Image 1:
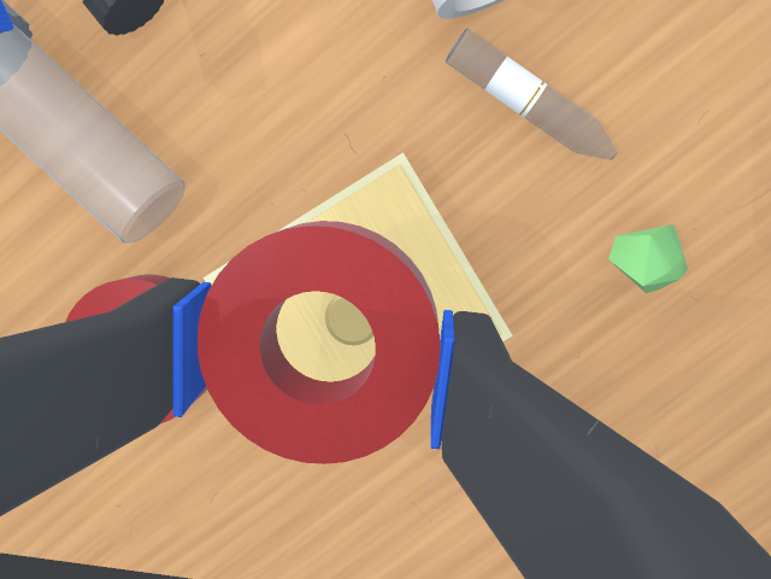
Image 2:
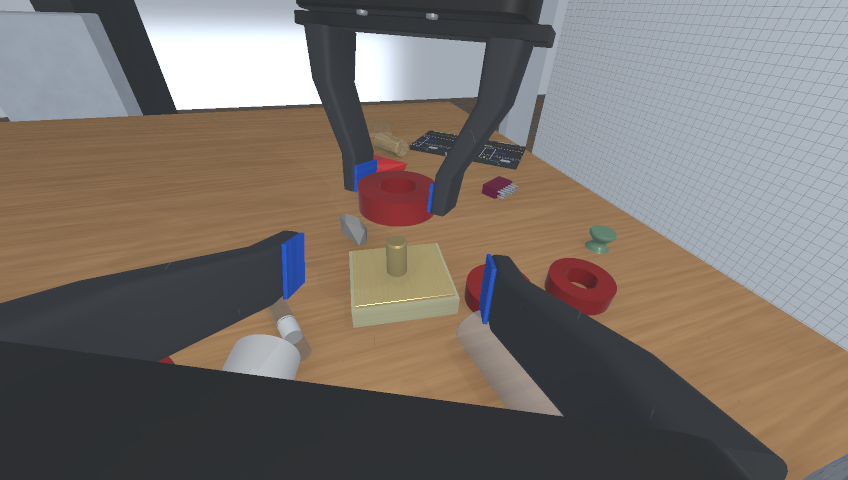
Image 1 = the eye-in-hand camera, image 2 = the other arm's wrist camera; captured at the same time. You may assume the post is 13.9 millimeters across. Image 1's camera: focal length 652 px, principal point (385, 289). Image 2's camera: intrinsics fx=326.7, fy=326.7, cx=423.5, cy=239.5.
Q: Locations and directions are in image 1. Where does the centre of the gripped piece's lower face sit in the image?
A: (328, 331)
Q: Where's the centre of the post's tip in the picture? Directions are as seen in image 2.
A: (396, 240)
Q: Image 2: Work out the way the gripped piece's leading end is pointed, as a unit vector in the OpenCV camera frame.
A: [-0.06, 0.83, 0.55]
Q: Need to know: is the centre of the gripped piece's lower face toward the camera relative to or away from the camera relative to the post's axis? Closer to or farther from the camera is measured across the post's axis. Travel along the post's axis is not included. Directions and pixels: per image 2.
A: toward
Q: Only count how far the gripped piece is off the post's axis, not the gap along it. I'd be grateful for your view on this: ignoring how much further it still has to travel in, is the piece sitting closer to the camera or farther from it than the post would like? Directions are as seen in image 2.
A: closer
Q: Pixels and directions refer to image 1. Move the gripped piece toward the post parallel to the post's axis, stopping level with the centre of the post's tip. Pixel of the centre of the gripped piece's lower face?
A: (344, 310)
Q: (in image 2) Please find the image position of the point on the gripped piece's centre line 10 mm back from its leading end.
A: (398, 191)
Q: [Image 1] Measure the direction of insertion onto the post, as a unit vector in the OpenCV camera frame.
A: [0.06, -0.13, 0.99]
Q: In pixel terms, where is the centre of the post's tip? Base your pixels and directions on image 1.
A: (352, 318)
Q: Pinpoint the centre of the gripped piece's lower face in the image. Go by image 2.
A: (397, 207)
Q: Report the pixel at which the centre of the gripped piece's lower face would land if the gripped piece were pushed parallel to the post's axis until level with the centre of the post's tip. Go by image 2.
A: (398, 243)
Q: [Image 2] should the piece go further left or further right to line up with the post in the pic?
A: further left
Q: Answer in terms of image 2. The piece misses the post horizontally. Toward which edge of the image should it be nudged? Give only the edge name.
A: left
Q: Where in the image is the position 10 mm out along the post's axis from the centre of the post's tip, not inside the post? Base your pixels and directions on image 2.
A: (396, 227)
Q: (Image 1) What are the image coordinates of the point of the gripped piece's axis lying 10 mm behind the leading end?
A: (320, 343)
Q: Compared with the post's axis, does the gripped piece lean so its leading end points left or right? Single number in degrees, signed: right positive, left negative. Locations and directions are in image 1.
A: 0
